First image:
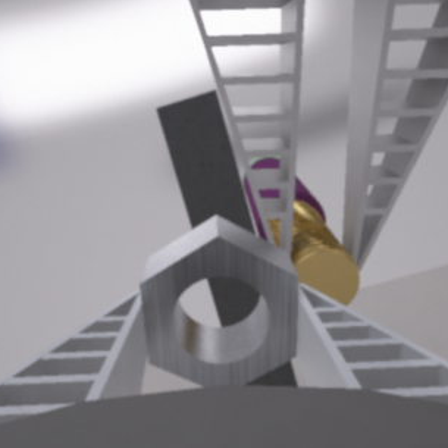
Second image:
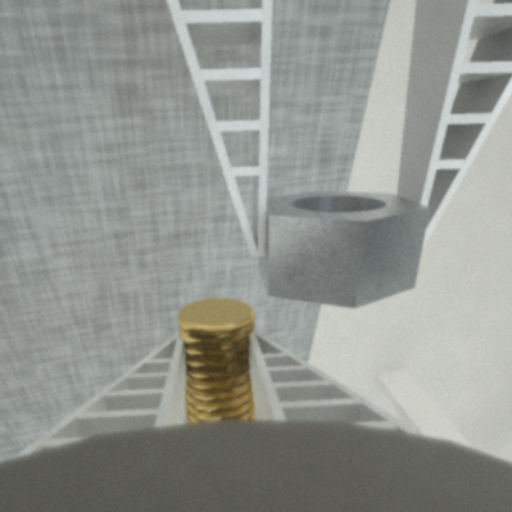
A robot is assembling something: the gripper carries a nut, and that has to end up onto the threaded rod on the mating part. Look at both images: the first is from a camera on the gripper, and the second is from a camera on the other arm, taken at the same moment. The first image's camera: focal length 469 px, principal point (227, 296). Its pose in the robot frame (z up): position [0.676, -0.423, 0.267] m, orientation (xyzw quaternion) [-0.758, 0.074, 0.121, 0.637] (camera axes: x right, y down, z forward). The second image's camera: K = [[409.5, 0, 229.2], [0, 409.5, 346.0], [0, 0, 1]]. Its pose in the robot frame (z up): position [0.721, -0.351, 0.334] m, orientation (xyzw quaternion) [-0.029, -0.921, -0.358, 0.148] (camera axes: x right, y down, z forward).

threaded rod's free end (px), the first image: (323, 284)
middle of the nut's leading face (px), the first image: (219, 290)
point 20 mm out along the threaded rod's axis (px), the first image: (339, 313)
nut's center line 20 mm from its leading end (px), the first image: (221, 321)
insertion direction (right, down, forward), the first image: [-0.03, -0.42, 0.91]
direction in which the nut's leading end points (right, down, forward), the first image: [-0.04, -0.40, 0.91]
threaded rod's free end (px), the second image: (215, 310)
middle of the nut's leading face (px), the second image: (330, 278)
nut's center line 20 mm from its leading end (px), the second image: (336, 204)
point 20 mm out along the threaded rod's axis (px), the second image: (212, 244)
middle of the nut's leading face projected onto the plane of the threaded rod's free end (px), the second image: (327, 311)
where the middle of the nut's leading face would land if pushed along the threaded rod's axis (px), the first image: (218, 276)
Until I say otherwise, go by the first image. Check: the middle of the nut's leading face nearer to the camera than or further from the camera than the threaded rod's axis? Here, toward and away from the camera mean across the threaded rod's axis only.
nearer
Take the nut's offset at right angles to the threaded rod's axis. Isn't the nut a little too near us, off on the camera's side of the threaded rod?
Yes
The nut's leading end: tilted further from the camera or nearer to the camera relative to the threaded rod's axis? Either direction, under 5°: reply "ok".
ok
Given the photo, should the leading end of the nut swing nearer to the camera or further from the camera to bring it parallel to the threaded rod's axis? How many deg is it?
nearer, 1°
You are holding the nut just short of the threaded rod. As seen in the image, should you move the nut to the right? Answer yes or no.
Yes
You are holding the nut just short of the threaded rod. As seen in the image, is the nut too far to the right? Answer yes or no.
No
